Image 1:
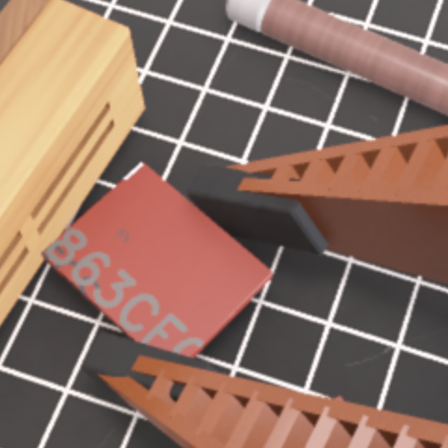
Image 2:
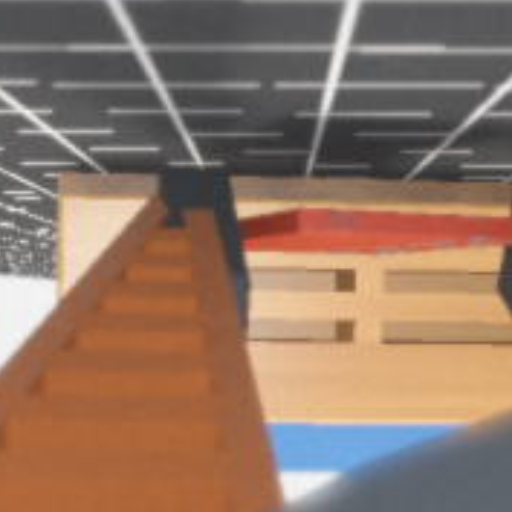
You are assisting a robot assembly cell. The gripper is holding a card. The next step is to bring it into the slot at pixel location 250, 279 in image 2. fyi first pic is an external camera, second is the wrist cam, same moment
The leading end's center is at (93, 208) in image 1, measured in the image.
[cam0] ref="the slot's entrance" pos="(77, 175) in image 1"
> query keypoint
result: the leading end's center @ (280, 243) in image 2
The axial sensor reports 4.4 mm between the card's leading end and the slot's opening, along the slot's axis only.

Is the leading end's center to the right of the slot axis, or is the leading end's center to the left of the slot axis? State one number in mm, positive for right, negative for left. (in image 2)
2.8
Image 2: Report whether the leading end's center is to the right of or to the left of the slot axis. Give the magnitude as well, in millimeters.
2.8 mm right
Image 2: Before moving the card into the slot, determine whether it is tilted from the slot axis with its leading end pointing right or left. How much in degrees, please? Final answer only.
15.7° left
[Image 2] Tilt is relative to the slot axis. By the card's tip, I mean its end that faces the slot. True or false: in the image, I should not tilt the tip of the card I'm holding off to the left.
True
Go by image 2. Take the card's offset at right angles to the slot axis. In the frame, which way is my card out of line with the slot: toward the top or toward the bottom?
top
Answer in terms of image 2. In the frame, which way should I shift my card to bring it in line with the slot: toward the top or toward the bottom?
bottom
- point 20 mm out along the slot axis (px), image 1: (176, 221)
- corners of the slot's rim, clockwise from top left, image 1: (112, 117), (114, 125), (39, 236), (36, 229)
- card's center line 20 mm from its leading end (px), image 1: (173, 279)
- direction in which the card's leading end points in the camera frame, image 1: [-0.75, -0.57, 0.33]
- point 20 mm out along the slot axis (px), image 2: (272, 275)
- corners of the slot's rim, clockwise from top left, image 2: (143, 265), (356, 269), (355, 292), (143, 289)
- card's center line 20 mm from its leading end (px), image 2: (362, 232)
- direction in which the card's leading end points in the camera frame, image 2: [-0.35, -0.02, 0.94]
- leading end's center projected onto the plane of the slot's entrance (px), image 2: (275, 244)
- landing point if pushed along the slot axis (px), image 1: (72, 198)
